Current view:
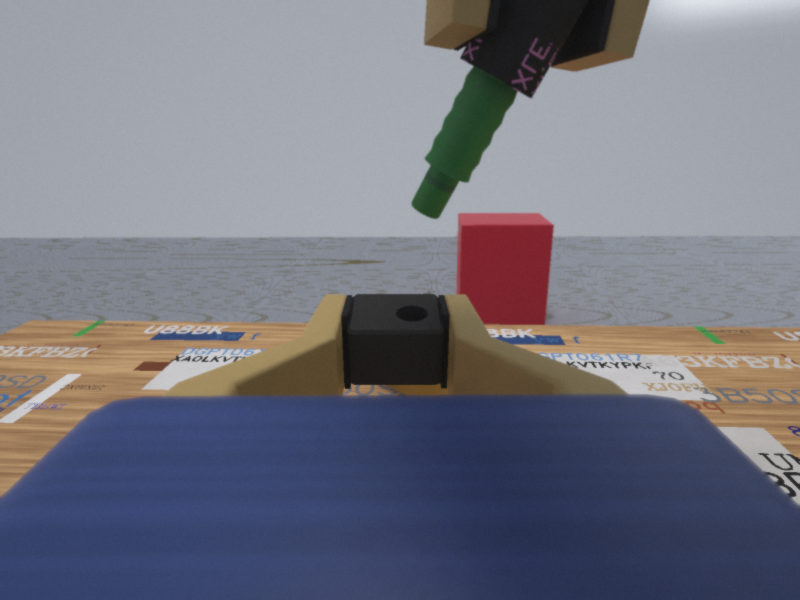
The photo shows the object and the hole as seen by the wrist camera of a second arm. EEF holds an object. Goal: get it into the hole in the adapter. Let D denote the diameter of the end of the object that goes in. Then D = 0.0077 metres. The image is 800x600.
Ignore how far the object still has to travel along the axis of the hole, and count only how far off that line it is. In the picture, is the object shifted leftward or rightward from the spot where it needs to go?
It's shifted rightward.
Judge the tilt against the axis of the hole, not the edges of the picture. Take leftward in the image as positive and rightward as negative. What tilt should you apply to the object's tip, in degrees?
-26°
